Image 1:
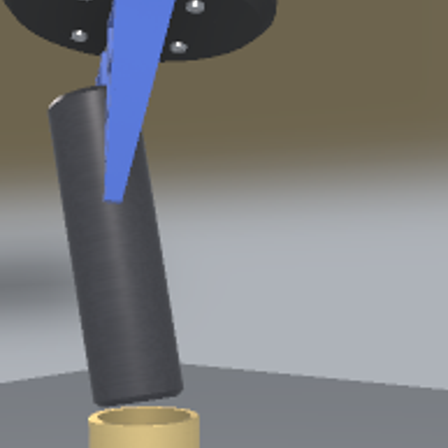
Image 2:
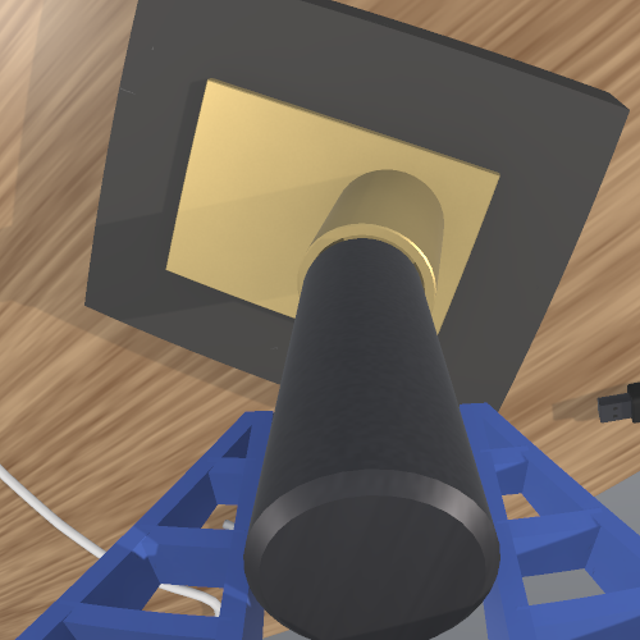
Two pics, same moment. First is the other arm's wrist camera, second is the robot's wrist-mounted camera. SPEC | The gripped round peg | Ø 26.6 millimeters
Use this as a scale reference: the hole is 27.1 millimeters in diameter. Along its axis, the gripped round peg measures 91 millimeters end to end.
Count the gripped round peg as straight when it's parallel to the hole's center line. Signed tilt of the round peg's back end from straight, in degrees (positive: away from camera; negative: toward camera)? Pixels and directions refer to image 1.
+9°

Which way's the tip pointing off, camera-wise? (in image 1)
Toward the camera.

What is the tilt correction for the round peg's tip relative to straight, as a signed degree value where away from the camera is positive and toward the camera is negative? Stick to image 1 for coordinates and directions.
+9°

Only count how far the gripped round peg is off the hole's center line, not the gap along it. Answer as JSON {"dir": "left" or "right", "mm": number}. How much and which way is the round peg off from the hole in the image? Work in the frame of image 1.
{"dir": "left", "mm": 1.1}

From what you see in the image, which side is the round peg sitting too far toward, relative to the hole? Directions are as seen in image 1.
The left

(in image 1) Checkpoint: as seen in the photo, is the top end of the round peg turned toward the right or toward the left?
left
